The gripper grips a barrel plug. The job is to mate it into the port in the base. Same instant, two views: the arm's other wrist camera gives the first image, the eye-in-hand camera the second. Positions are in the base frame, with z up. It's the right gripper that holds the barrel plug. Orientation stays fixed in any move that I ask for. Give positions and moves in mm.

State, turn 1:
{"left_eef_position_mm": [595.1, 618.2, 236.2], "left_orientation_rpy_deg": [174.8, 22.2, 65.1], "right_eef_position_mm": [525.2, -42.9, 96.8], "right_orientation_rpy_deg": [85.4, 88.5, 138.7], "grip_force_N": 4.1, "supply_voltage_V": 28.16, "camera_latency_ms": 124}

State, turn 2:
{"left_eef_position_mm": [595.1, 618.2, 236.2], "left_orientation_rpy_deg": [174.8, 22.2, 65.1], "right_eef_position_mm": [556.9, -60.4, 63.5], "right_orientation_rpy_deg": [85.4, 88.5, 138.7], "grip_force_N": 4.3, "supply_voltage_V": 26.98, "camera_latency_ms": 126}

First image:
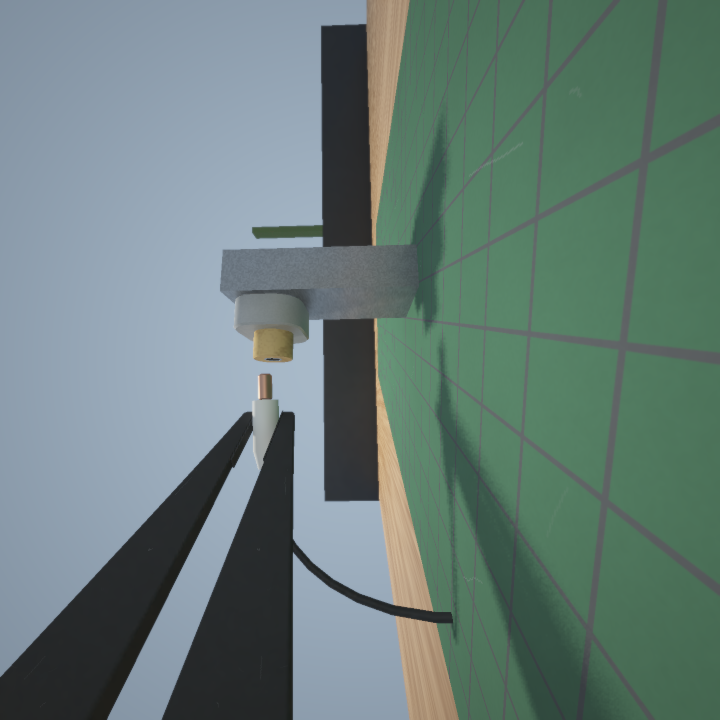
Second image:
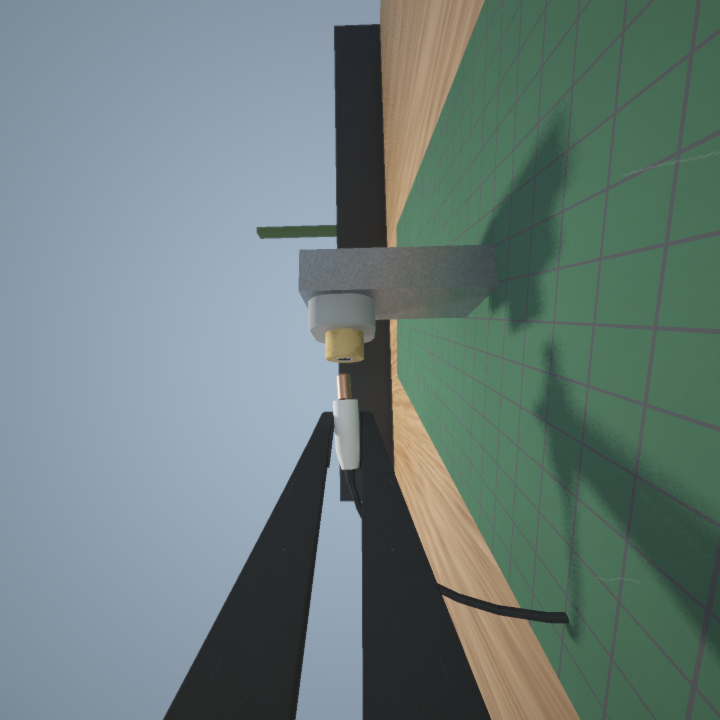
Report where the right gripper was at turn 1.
[525.2, -42.9, 96.8]
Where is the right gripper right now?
[556.9, -60.4, 63.5]
